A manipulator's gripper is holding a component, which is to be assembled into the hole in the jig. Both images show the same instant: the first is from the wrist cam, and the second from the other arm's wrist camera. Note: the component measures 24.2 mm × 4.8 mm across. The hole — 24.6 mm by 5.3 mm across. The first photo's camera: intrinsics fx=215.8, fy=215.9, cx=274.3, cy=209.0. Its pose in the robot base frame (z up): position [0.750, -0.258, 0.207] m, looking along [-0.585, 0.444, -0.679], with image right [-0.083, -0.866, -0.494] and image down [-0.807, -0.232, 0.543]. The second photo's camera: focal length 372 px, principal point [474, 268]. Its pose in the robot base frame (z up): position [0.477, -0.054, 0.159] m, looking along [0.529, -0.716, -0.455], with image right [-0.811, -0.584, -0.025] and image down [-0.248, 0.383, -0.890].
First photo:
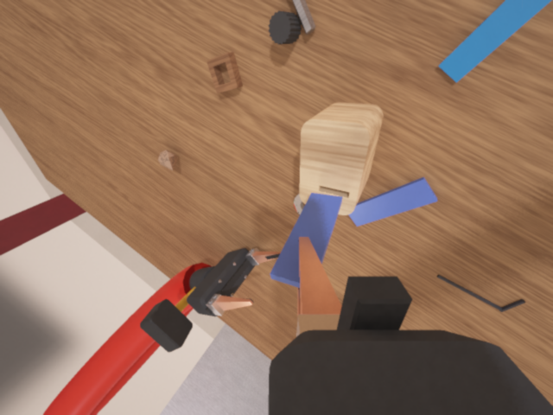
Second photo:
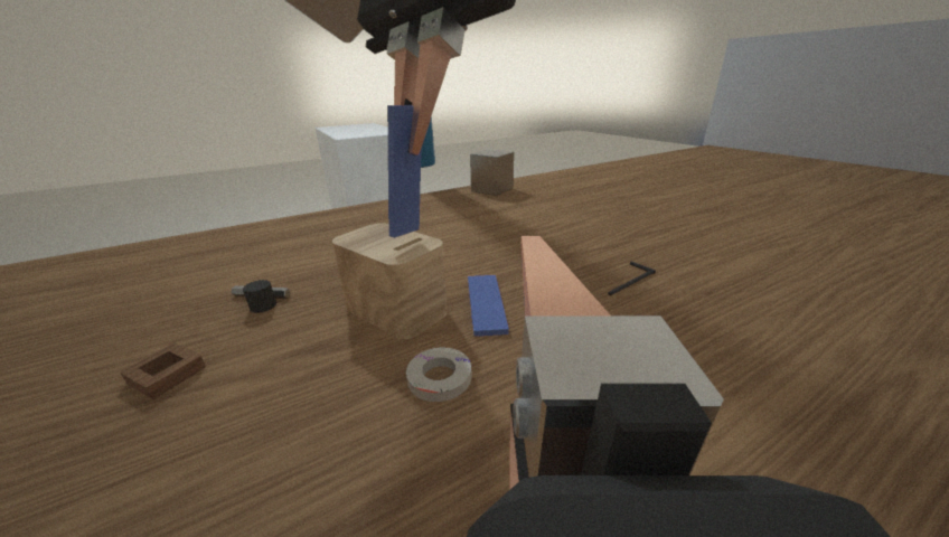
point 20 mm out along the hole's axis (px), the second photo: [405, 216]
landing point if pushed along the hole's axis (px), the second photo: [406, 245]
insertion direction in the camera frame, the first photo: [0.49, -0.54, 0.68]
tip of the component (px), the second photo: [404, 232]
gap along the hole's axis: 9 mm
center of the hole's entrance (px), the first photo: [333, 191]
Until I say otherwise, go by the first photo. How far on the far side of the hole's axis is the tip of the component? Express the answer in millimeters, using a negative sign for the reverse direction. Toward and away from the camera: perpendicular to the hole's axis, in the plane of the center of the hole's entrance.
1
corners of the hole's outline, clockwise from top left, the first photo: [319, 185], [349, 192], [348, 198], [318, 191]
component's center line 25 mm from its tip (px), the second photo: [404, 196]
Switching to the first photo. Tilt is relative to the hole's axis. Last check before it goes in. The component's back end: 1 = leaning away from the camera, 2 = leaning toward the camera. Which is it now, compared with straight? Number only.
1
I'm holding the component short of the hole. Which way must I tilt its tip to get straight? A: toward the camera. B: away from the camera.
B
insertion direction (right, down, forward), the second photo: [0.02, 0.89, 0.46]
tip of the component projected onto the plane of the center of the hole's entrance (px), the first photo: [330, 191]
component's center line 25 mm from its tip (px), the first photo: [317, 217]
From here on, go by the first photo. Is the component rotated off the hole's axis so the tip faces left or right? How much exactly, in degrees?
6 degrees left
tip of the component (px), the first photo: [326, 197]
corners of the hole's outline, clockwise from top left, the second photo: [392, 249], [418, 237], [423, 239], [397, 250]
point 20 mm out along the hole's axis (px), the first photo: [325, 204]
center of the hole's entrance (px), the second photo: [408, 244]
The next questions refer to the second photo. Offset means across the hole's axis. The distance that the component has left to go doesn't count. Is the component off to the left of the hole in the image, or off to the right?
It's off to the left.
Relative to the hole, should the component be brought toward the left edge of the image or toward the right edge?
It should be brought toward the right edge.
